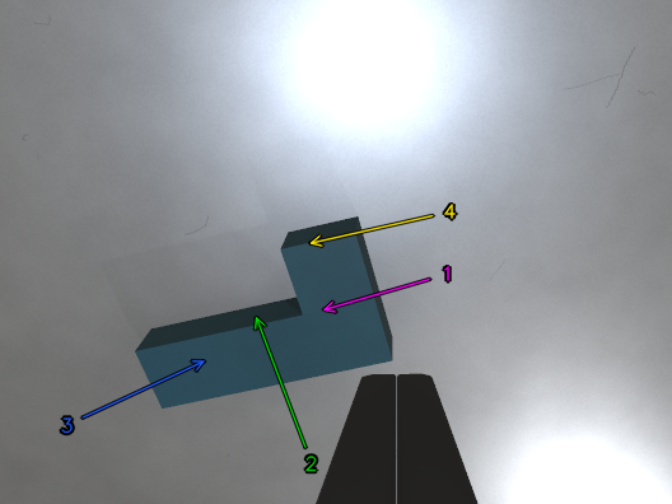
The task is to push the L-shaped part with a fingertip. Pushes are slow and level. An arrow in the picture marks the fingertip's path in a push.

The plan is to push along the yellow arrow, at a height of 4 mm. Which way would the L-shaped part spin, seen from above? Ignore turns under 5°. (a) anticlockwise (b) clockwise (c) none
a
